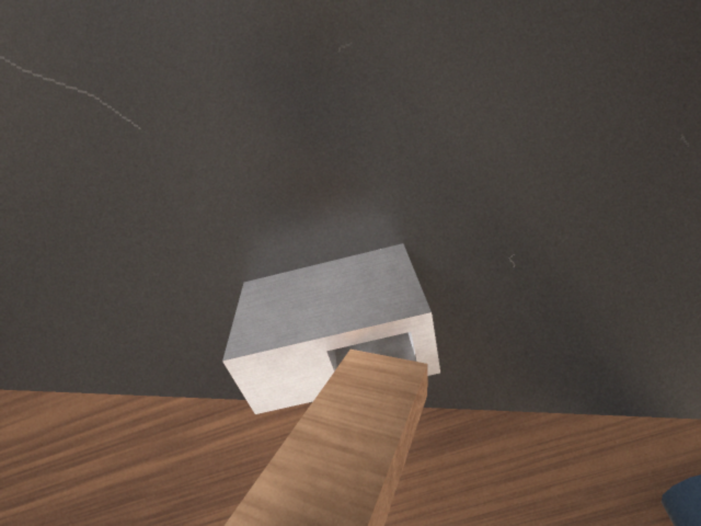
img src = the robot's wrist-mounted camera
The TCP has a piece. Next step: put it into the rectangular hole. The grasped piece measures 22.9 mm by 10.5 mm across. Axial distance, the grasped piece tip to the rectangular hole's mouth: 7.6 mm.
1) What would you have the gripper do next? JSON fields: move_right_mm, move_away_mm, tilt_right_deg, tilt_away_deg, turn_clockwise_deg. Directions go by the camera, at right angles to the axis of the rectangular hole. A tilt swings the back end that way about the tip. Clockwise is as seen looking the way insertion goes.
{"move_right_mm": -3.8, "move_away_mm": 1.6, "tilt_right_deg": 25, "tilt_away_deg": 16, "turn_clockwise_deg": -8}
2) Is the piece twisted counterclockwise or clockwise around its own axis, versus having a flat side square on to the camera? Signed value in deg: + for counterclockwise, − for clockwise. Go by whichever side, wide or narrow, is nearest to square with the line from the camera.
23
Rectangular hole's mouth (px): [372, 356]
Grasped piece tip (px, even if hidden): [388, 370]
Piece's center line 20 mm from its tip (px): [363, 418]
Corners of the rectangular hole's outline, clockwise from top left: [326, 351], [411, 331], [417, 362], [337, 380]
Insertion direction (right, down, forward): [-0.08, -0.54, 0.84]
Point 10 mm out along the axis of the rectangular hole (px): [377, 382]
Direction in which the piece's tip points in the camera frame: [0.39, -0.35, 0.85]
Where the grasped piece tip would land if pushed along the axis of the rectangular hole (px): [384, 351]
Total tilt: 29°
